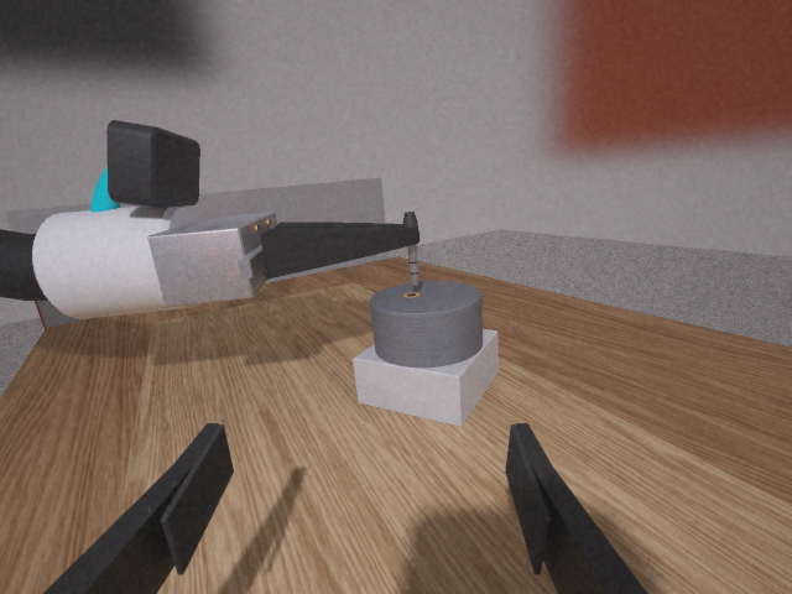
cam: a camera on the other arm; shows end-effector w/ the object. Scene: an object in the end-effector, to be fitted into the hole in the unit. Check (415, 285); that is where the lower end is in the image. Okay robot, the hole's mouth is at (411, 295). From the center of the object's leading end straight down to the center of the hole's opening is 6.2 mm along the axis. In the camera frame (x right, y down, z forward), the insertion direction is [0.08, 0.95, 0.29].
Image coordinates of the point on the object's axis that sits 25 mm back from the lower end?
(412, 250)
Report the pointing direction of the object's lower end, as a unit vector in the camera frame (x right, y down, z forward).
[0.08, 0.95, 0.29]
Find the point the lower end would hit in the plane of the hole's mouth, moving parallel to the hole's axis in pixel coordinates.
(415, 294)
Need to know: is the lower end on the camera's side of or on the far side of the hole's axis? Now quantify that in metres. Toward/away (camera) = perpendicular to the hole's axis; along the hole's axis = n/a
Can't tell exactly from this view: probably between 0.004 m to the camera's side and 0.009 m to the far side. I'd look again from closer, or from another side.
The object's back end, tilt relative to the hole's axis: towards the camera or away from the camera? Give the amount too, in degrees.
0°
